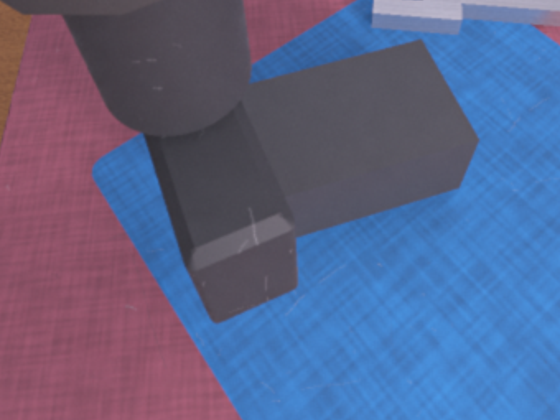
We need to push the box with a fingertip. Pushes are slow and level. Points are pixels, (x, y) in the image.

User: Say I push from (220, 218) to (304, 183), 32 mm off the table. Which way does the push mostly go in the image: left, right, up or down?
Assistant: right

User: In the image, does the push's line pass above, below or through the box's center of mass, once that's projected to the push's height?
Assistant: Below it

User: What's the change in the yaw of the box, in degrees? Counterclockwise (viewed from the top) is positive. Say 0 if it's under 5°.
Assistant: 9
